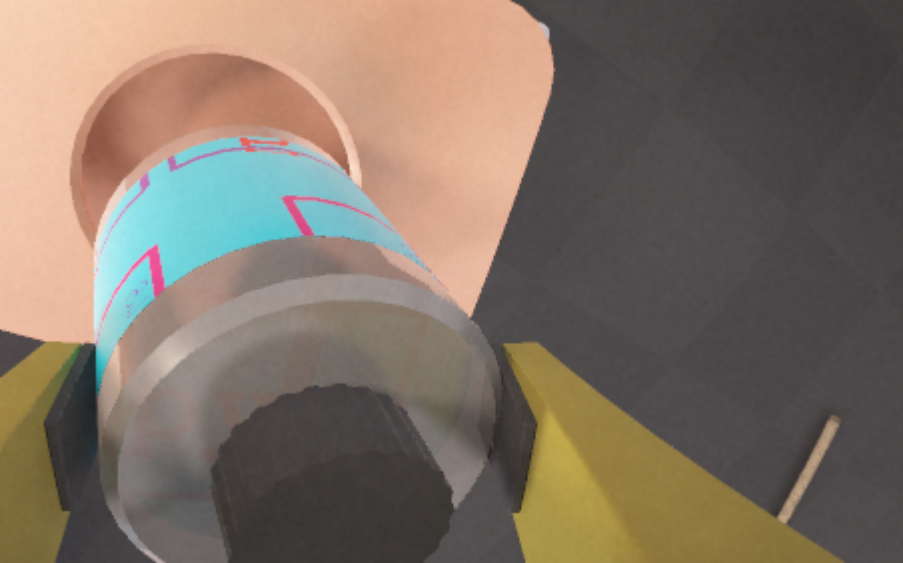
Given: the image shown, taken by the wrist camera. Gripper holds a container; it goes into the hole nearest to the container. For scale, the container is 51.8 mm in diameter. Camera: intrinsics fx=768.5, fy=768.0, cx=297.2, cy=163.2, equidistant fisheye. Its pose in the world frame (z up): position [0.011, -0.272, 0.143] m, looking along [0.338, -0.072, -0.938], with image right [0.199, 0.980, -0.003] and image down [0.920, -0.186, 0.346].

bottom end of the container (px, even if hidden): x=233, y=254
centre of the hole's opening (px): x=212, y=190
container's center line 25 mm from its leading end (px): x=259, y=324
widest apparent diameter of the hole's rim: 273 px
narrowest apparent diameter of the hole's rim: 251 px
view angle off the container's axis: 28 degrees
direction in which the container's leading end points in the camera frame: [-0.24, -0.33, 0.91]
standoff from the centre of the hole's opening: 15.8 mm
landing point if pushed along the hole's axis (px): x=239, y=219
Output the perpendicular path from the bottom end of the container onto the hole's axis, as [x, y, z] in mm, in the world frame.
[-7.4, -3.8, 0.0]
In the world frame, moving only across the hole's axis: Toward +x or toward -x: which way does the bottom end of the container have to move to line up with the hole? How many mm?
7.4 mm -x
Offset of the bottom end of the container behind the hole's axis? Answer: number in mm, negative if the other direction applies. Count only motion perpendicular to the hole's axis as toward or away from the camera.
5.1
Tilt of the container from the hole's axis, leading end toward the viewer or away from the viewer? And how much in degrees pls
3 degrees away
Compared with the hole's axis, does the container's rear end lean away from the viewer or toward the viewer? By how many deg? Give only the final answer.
3 degrees toward
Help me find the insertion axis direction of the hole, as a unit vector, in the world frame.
[0.00, 0.00, -1.00]
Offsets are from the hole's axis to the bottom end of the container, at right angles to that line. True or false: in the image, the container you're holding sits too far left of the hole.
False
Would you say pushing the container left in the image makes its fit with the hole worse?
No
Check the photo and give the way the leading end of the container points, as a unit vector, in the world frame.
[-0.05, -0.24, -0.97]
